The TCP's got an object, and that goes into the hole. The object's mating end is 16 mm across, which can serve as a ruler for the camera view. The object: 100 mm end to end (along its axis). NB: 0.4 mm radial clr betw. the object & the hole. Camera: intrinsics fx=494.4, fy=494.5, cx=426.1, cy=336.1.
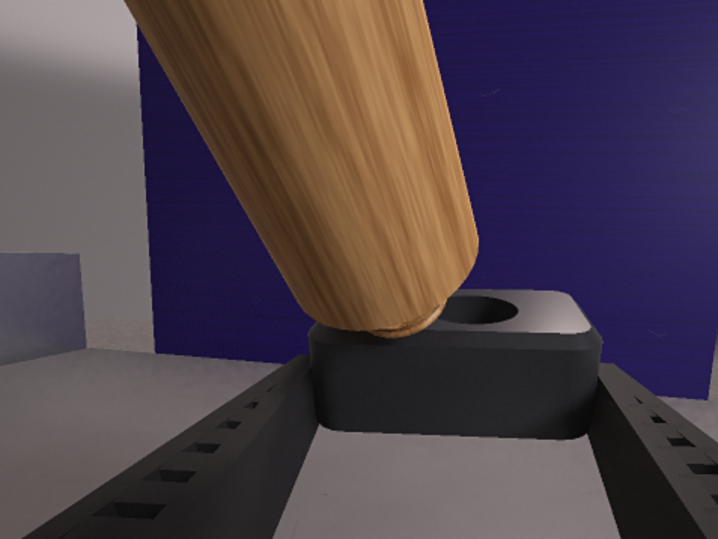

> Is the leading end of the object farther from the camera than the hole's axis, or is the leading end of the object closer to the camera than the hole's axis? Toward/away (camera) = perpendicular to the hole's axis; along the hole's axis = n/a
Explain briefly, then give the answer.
Leading end at [401, 302], hole at [472, 308]
Gap along the axis ≈ 4.0 mm
Pushed straight in, it lands at [402, 325]
Its miss has a component of 16.9 px closer to the camera
Scale that way ≈ 1.87 px/mm
Offset = 16.9 / 1.87 = 9.0 mm
Answer: closer

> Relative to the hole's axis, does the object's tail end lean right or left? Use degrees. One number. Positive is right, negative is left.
-12

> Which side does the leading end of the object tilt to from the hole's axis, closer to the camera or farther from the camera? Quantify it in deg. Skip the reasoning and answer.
30 degrees farther
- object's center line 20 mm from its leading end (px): [362, 203]
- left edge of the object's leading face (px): [359, 308]
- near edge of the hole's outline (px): [475, 324]
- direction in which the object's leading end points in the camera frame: [0.22, 0.61, 0.76]
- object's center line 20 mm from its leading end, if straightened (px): [399, 174]
